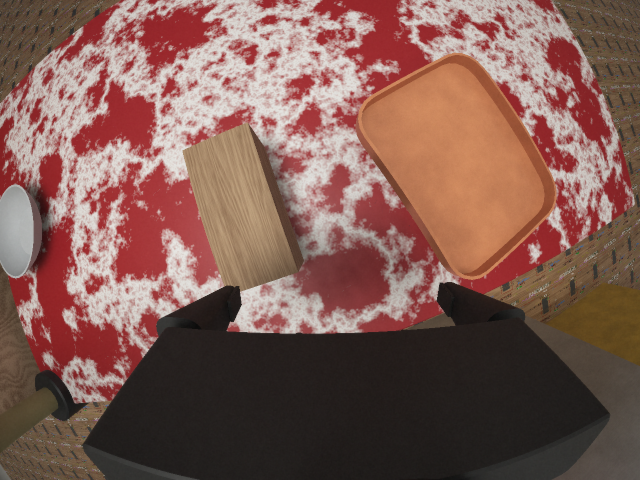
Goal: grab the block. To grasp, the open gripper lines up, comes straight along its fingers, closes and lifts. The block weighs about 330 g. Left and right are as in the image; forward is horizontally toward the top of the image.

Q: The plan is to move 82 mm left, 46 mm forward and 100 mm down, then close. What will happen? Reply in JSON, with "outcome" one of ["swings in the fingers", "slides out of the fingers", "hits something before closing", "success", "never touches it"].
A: {"outcome": "success"}

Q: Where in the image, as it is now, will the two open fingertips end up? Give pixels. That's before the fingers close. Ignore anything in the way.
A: [182, 214] and [293, 211]

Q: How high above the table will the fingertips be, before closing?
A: 52 mm

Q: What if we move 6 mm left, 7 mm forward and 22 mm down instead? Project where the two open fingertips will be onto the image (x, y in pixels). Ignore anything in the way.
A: [240, 274] and [414, 272]

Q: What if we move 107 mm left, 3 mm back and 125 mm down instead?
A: [173, 266] and [269, 267]
